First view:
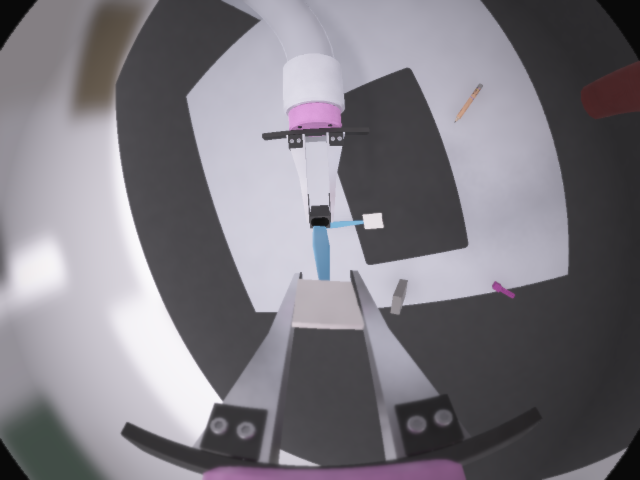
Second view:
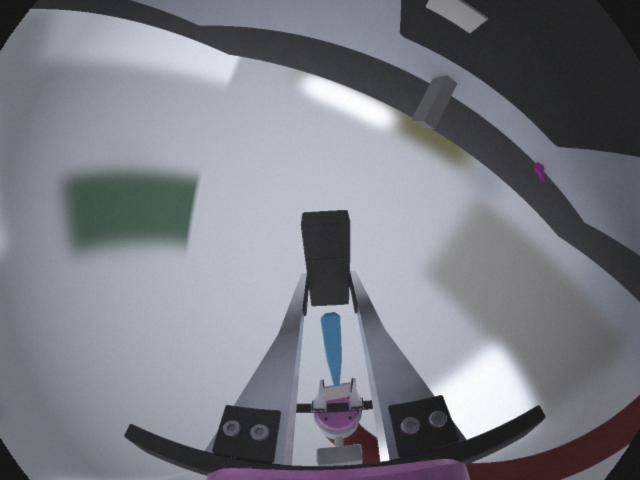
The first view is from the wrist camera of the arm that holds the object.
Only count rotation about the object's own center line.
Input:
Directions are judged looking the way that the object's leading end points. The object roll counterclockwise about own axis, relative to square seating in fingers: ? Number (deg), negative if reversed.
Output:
-7
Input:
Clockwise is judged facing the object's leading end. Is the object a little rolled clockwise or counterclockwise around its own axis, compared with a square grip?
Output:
counterclockwise
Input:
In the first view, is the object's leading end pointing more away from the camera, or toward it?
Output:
away
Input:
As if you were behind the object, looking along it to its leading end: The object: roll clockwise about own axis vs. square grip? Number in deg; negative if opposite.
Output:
7
